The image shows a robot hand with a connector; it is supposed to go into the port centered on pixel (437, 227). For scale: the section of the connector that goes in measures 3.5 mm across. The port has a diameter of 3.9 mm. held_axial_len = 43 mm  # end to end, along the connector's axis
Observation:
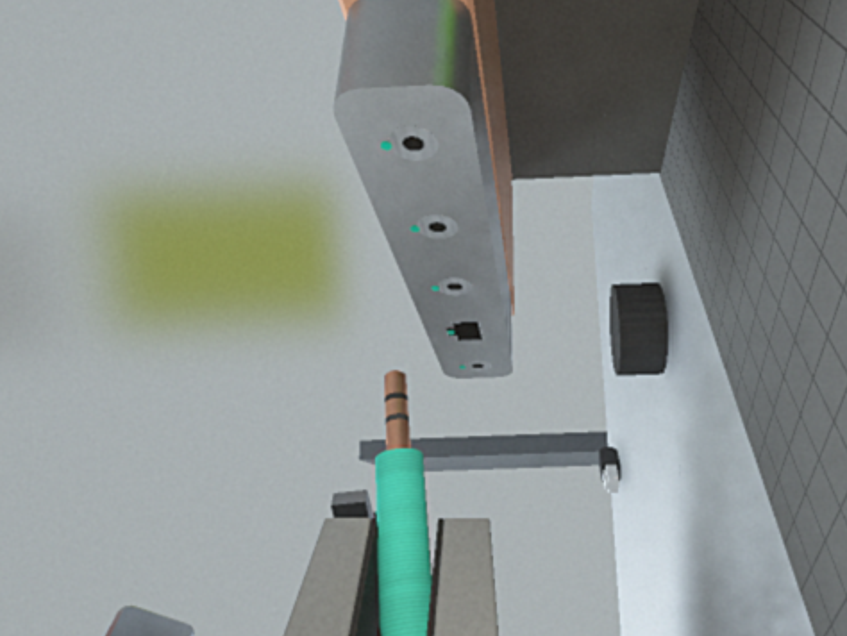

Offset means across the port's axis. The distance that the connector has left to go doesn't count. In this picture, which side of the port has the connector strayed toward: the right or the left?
It has strayed toward the left.
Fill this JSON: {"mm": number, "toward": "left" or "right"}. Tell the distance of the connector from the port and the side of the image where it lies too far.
{"mm": 6, "toward": "left"}
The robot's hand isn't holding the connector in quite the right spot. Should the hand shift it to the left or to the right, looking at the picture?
It should shift it to the right.
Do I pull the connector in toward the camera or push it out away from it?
Push it out away from the camera, 16 mm.
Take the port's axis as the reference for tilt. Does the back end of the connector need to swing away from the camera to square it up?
Yes
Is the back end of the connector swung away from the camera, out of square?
No
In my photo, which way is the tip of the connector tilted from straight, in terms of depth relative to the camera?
Away from the camera
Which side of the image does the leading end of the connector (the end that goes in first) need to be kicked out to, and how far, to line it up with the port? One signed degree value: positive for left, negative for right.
-6°
